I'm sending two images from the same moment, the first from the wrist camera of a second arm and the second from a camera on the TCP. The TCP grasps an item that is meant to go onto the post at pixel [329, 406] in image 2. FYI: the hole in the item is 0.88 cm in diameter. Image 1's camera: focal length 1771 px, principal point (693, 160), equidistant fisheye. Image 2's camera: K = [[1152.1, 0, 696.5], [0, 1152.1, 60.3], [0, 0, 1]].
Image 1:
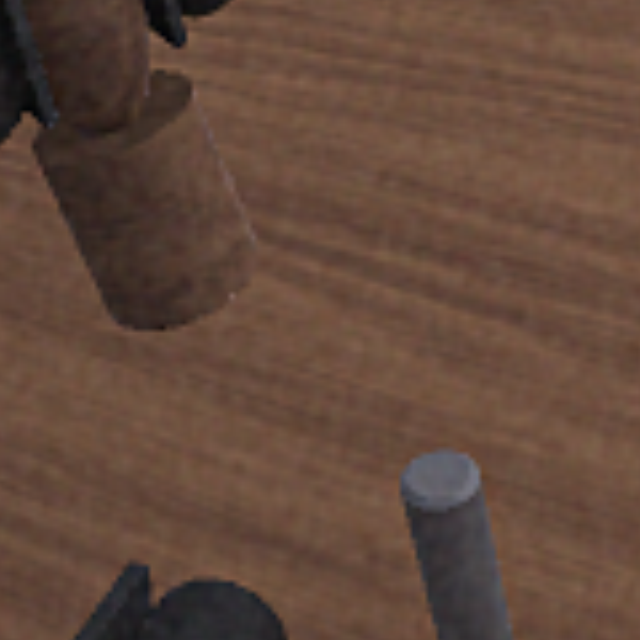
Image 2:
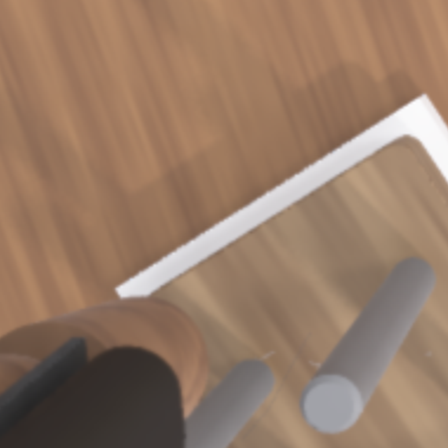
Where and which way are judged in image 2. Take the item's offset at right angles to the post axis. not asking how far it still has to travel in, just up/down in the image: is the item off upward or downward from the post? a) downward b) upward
b
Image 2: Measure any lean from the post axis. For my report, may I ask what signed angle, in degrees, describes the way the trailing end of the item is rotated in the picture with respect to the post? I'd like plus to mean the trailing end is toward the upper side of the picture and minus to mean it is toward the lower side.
+9°
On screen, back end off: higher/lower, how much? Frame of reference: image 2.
Higher, 9°
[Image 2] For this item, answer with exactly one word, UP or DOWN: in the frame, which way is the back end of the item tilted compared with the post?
UP
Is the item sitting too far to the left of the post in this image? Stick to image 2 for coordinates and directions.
Yes
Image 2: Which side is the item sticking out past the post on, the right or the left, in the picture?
left
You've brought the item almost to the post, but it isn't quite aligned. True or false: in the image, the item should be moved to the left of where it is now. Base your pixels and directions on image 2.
False
